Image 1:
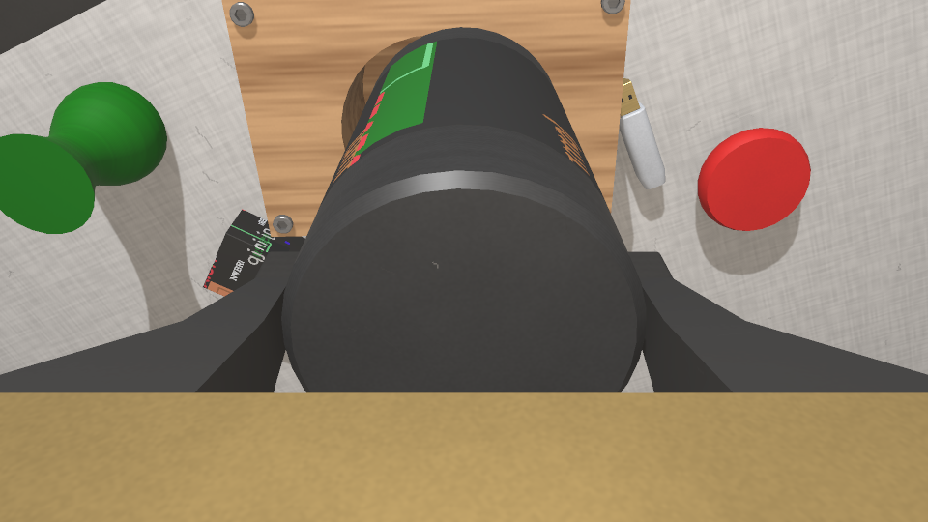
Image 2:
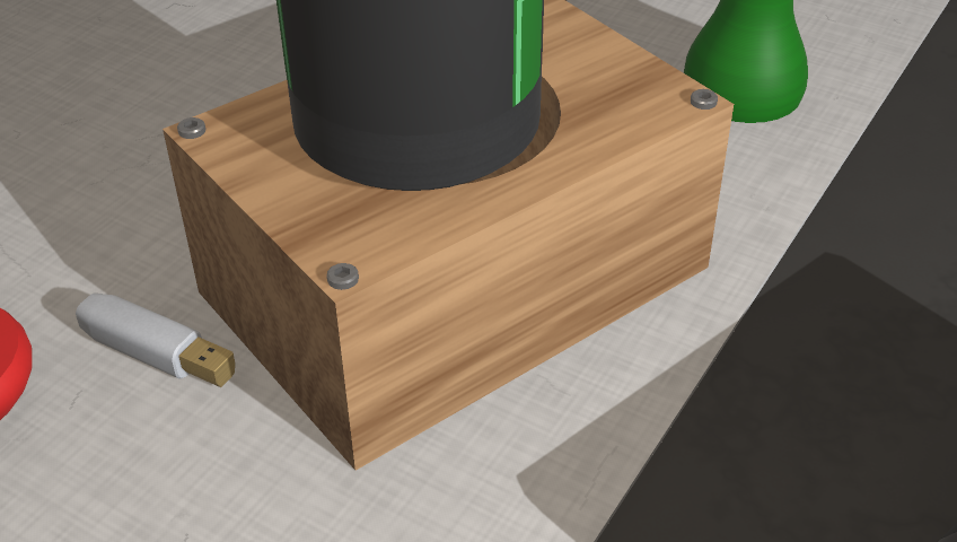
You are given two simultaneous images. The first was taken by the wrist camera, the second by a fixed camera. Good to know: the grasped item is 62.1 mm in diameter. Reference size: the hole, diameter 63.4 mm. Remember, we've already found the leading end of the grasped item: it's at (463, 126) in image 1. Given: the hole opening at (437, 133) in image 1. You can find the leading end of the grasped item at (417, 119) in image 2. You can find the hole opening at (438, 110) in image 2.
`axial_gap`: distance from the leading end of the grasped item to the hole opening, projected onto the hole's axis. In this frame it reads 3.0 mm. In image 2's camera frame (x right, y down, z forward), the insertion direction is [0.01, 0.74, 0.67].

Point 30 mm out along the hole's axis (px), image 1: (433, 168)
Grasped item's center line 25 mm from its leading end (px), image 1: (463, 153)
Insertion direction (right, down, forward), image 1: [0.00, -0.50, 0.86]
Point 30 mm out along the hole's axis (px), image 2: (434, 7)
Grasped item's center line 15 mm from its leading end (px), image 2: (414, 68)
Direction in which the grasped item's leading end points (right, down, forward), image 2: [0.01, 0.74, 0.67]
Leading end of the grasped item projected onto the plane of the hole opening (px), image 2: (417, 129)
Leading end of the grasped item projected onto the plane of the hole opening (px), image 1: (463, 123)
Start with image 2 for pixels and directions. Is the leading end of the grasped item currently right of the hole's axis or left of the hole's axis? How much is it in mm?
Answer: 5.6 mm left
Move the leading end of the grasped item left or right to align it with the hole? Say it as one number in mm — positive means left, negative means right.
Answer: -5.6
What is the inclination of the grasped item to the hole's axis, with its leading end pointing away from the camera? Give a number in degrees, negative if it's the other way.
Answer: 0
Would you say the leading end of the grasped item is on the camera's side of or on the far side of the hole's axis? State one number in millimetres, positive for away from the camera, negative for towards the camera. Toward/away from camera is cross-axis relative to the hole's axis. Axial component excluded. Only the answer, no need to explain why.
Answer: -7.9
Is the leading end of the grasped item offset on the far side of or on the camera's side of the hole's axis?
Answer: Camera's side
